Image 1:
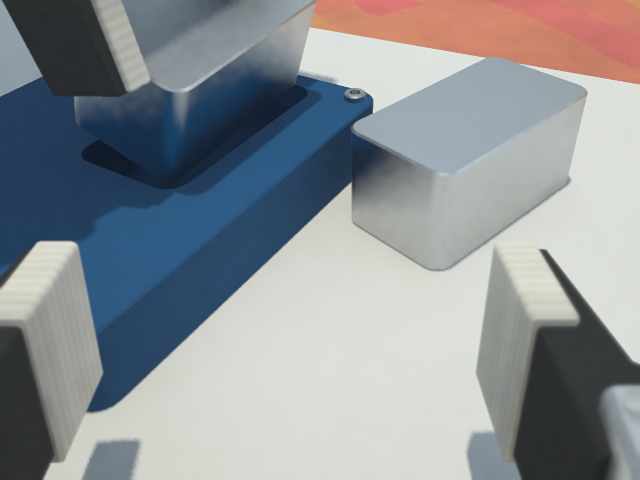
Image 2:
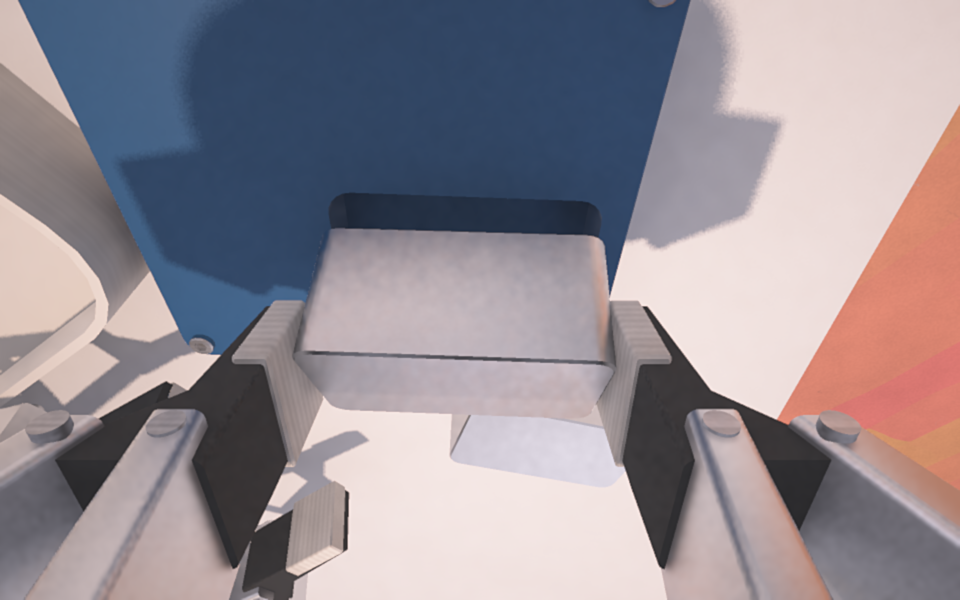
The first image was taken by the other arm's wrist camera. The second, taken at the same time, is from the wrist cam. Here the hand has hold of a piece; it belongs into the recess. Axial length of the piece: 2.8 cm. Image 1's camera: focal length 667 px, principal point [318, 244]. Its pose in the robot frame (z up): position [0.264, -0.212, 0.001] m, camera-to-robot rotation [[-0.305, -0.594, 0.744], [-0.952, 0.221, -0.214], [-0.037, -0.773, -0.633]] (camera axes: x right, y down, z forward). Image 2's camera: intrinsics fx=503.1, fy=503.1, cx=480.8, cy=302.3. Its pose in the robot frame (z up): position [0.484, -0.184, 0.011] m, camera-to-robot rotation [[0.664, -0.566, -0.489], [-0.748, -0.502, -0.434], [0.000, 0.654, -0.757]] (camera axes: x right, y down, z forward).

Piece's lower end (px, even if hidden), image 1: [194, 98]
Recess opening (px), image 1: [201, 120]
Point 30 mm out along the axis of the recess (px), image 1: [183, 10]
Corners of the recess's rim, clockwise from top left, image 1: [71, 155], [222, 65], [315, 90], [172, 194]
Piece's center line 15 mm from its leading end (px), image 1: [199, 52]
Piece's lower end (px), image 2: [464, 273]
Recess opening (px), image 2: [465, 261]
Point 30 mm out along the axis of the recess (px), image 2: [461, 354]
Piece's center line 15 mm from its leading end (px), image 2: [460, 333]
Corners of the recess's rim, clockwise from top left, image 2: [324, 191], [606, 201], [579, 319], [346, 312]
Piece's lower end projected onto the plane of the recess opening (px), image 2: [465, 257]
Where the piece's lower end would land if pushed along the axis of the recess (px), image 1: [198, 119]
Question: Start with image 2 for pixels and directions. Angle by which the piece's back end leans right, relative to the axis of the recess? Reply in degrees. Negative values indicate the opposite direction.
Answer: -1
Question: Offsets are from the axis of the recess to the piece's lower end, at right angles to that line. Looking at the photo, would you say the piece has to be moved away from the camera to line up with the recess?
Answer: Yes
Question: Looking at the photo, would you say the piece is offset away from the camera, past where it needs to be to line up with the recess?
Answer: No
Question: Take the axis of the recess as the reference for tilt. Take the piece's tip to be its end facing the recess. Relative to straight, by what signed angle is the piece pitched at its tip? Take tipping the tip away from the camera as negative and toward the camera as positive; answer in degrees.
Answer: +19°
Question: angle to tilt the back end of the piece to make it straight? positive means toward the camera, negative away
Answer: +19°
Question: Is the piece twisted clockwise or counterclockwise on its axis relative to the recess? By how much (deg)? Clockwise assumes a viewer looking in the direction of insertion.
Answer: Counterclockwise, 2°
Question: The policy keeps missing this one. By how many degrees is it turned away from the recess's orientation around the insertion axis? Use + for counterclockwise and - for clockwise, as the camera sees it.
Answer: 2°
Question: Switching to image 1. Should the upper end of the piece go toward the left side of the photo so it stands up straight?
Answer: Yes
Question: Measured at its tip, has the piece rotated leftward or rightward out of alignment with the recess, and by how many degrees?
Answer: Leftward, 12°
